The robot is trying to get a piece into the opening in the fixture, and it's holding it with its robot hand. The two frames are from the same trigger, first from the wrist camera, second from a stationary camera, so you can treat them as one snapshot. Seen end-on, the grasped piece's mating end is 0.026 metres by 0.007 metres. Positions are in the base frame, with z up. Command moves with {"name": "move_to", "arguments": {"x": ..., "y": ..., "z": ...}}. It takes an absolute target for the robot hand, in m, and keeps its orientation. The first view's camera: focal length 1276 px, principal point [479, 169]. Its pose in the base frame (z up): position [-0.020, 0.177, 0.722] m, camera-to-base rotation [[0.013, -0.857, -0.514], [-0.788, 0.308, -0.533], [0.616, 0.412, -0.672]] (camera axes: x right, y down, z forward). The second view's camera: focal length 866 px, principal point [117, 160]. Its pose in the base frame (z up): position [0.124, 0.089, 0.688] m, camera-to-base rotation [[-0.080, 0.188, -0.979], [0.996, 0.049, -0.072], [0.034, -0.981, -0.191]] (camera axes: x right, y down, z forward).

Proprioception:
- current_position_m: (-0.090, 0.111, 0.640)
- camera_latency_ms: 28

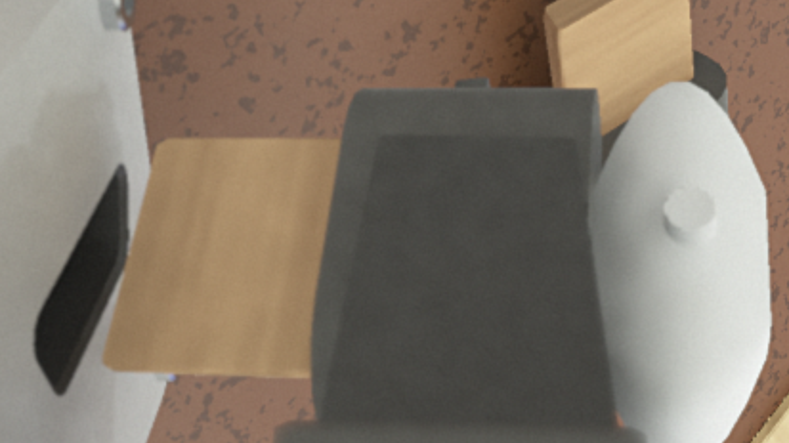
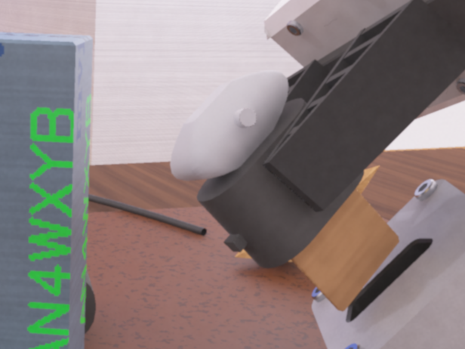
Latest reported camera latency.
28 ms
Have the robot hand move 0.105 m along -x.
{"name": "move_to", "arguments": {"x": -0.195, "y": 0.111, "z": 0.640}}
